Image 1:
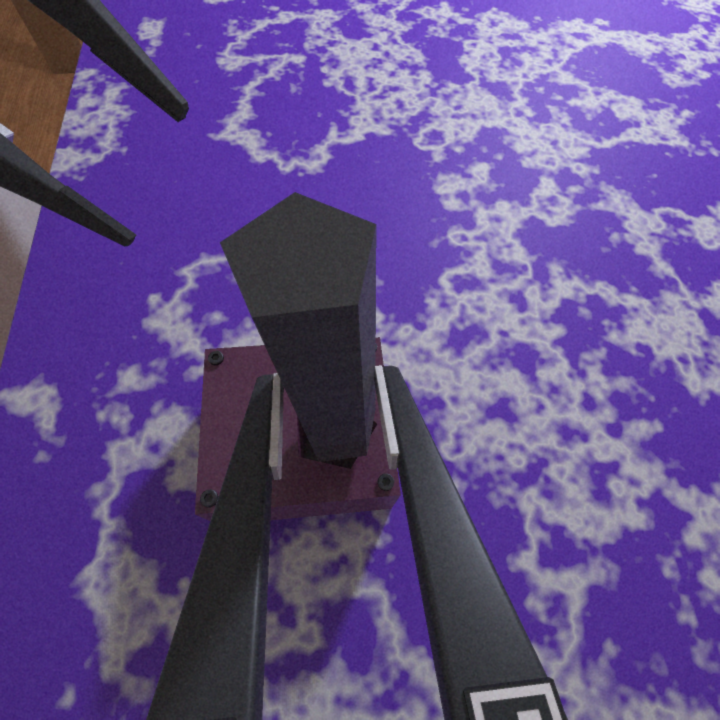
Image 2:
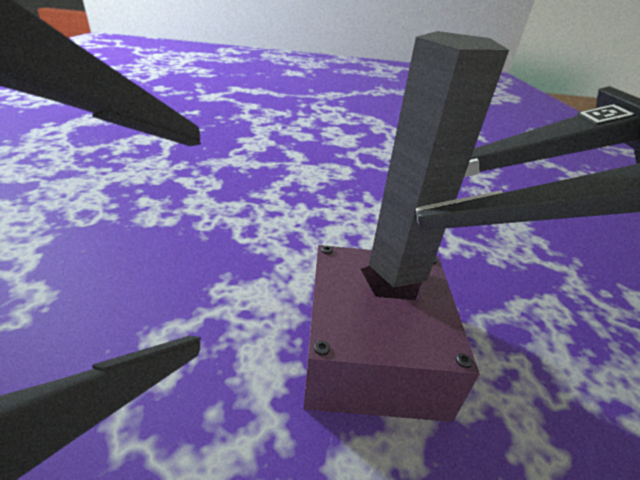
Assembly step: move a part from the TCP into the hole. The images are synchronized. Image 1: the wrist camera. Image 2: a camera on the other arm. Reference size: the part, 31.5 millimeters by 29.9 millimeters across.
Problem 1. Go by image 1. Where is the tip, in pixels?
x=339, y=426
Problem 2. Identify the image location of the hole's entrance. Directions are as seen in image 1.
x=333, y=427
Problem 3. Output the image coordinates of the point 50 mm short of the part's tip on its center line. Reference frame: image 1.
x=328, y=377
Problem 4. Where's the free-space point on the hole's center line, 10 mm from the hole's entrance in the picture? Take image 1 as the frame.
x=332, y=420
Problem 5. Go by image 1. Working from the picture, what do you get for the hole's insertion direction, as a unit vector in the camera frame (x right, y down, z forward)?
[-0.03, 0.44, 0.90]
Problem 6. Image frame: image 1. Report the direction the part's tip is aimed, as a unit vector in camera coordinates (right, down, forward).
[0.03, 0.44, 0.90]
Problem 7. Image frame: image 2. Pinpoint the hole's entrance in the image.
x=393, y=278
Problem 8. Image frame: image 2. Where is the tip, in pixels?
x=399, y=266
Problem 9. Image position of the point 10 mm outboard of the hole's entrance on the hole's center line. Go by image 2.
x=397, y=264
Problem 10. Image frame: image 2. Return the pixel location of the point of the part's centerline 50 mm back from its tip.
x=421, y=186
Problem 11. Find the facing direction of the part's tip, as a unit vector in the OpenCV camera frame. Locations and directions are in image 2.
[-0.07, 0.77, 0.63]
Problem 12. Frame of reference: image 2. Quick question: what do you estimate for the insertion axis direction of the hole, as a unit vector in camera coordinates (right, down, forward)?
[-0.08, 0.81, 0.58]
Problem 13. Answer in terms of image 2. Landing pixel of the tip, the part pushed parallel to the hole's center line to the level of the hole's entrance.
x=396, y=276
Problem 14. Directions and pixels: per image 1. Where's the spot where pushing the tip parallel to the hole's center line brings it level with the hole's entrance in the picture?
x=339, y=431
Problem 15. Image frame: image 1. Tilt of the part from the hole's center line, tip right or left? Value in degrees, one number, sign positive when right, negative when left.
4
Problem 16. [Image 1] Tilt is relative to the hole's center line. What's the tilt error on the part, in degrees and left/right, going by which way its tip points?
4° right
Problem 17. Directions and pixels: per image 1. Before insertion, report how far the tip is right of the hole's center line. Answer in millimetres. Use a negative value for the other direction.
2.5
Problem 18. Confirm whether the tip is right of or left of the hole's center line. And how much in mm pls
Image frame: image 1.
right, 2.5 mm
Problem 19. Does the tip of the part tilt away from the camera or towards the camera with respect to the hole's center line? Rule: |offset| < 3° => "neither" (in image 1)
neither
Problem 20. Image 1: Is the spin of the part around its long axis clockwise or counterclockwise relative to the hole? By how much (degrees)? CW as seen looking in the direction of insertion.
counterclockwise, 20°
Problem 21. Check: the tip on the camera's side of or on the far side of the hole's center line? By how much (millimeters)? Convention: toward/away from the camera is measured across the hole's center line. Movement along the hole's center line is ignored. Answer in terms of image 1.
camera's side, 1.9 mm
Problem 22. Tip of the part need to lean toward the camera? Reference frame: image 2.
Yes
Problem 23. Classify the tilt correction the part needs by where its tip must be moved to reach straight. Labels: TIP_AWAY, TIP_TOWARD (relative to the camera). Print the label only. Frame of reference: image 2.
TIP_TOWARD
